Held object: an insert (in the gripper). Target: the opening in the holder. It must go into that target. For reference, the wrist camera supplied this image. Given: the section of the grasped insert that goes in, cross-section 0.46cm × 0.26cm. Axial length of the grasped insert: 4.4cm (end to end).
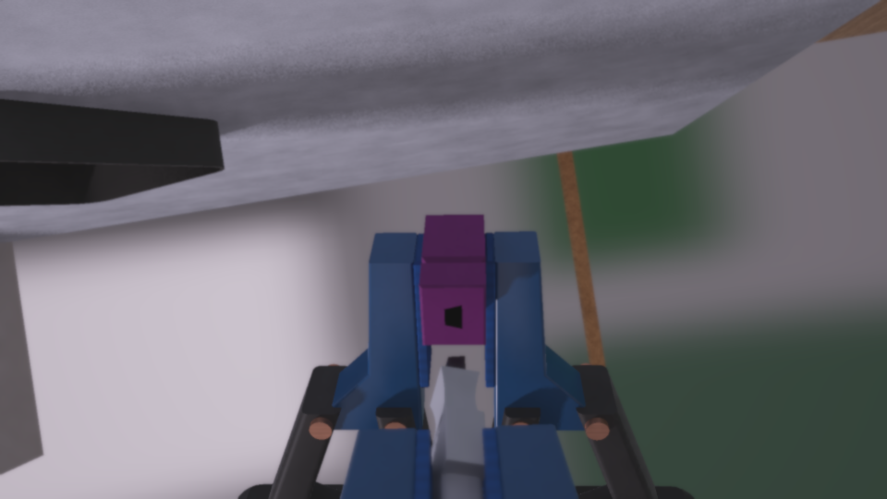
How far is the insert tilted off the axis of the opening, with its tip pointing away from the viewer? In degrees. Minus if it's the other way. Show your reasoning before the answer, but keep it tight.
If it were straight, the insert would be seen about 43° from end-on
It's seen about 41° from end-on
Its tail end leans 43 - 41 = 2° toward the viewer, so its tip points away from the viewer
So: 2
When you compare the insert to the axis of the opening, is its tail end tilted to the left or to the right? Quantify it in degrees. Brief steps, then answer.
Tip at x=453, y=365
20 mm back along its center line: x=456, y=461
If it were straight, that would be at x=451, y=465
The difference has a component of 5.5 px to the right
At about 7.3 px/mm, that's 5.5 / 7.3 = 0.8 mm
Its tail end leans asin(0.8 / 20) = 2° that way, so its tip points to the left
So: 2 deg right
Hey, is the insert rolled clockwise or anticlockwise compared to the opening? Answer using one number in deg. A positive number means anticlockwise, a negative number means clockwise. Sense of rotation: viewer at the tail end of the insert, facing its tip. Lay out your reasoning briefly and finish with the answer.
Across its tip, its midline runs from x=445, y=363 to x=461, y=366
Matched to the opening, that would run from x=445, y=365 to x=461, y=364
So it's rolled about 14° clockwise
So: -14
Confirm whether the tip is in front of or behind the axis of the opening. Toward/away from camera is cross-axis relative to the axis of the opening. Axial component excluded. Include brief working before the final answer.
Tip at x=453, y=365, opening at x=453, y=317
Gap along the axis ≈ 10.3 mm
Pushed straight in, it lands at x=454, y=323
Its miss has a component of 5.7 px away from the viewer
Scale that way ≈ 4.57 px/mm
Offset = 5.7 / 4.57 = 1.2 mm
So: Behind
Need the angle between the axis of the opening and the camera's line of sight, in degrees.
40
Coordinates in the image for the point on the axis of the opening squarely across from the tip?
x=452, y=359
